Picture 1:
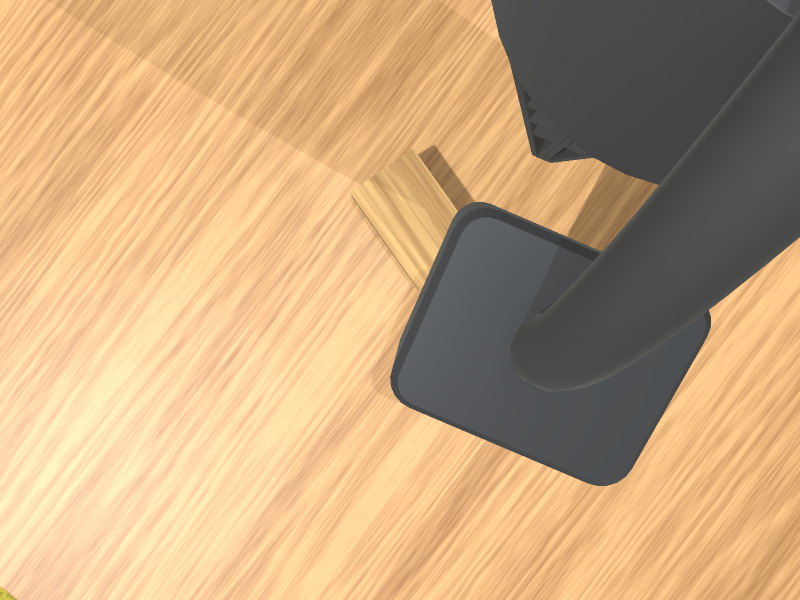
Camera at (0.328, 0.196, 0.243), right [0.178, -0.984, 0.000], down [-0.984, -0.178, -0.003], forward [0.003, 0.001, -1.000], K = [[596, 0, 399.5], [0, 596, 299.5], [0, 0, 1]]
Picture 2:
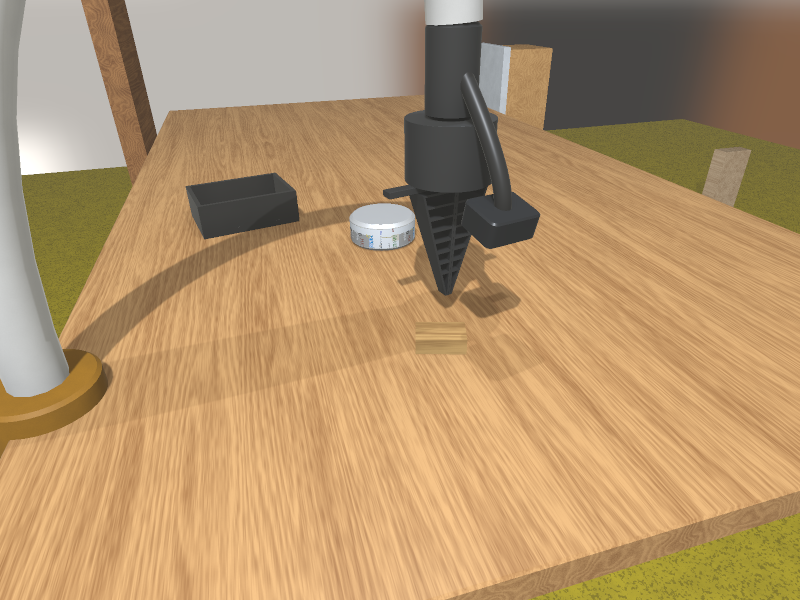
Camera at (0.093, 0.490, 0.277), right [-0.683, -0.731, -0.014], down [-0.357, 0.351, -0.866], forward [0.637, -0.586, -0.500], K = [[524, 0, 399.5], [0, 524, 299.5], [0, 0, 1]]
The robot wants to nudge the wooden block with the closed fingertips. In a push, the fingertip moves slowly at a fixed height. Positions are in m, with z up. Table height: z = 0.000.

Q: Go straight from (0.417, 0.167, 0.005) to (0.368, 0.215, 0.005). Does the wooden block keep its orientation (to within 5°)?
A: No.
